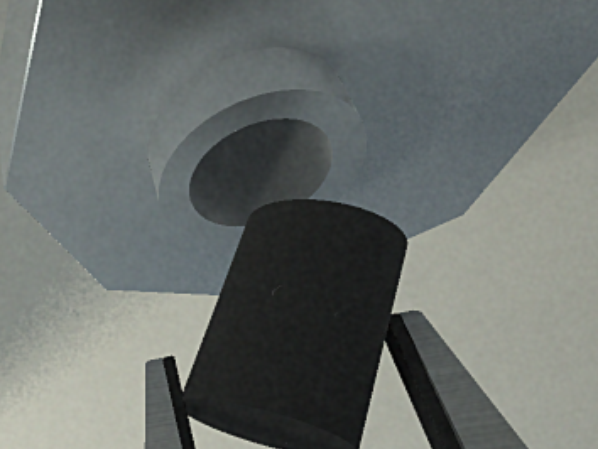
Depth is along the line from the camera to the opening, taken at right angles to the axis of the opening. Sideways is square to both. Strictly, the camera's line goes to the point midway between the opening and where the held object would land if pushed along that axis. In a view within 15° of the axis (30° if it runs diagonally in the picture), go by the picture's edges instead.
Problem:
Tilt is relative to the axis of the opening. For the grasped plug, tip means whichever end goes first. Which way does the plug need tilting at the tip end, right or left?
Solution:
Left
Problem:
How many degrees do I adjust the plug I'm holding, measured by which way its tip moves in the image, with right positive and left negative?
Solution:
-32°
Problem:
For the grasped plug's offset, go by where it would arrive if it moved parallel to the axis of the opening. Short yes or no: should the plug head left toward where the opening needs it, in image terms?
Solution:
Yes
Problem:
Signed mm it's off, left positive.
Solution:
-6.3 mm
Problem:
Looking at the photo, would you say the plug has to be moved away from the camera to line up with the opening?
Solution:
Yes
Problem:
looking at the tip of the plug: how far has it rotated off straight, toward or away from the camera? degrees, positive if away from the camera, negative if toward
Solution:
-11°
